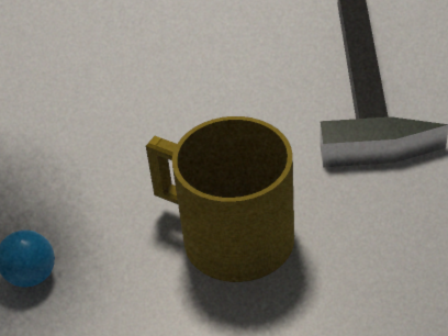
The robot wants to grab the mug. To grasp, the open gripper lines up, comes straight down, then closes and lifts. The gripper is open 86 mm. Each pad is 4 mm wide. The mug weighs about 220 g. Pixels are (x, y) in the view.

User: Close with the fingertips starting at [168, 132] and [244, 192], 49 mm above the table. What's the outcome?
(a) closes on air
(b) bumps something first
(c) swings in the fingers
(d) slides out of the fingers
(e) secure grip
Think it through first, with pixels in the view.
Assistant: Way in: clear.
The fingers overlap it by 36 mm from their tips.
Width at the pads: 3 mm
Once gripped, the pads press on it head-on.
Weight: about 220 g
Center of mass: [229, 203], 34 mm horizontally from the middle of where it's gripped
The pads can hold that.
Answer: e
